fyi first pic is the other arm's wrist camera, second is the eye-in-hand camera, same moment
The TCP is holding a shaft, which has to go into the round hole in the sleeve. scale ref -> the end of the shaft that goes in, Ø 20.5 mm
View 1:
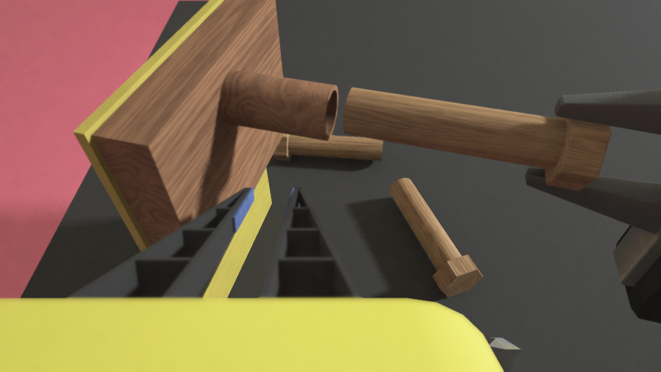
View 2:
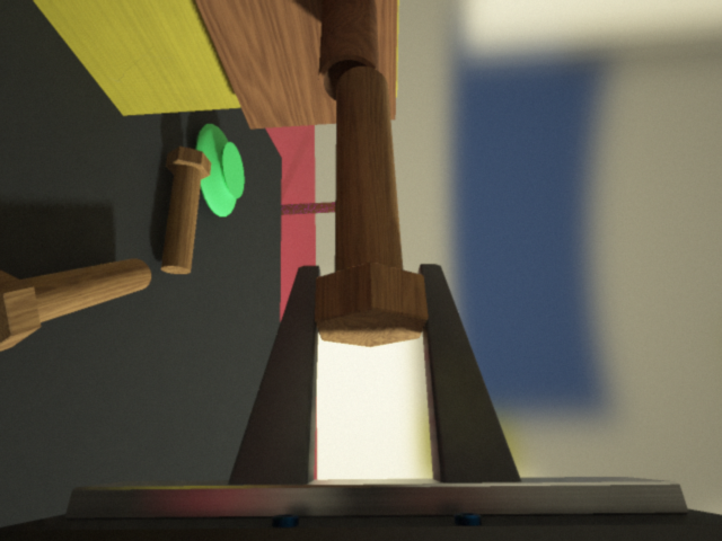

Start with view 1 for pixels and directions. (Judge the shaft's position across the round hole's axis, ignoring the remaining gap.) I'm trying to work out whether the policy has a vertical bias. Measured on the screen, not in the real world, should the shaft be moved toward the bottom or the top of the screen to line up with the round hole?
Bottom
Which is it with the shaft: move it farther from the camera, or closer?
Move it farther from the camera, 6.1 mm.
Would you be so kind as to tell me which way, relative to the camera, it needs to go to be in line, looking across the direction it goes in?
Away from the camera
